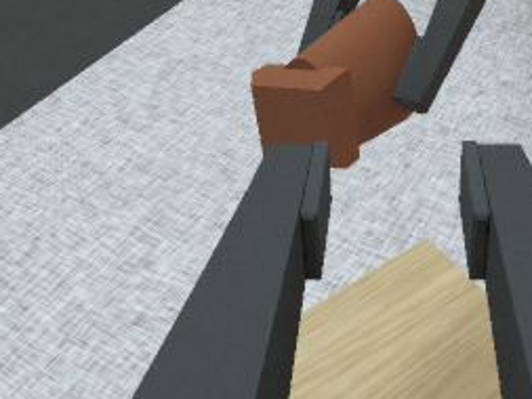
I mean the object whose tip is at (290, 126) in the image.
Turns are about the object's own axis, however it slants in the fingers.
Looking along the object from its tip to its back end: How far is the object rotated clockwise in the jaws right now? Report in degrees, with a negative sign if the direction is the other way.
-15
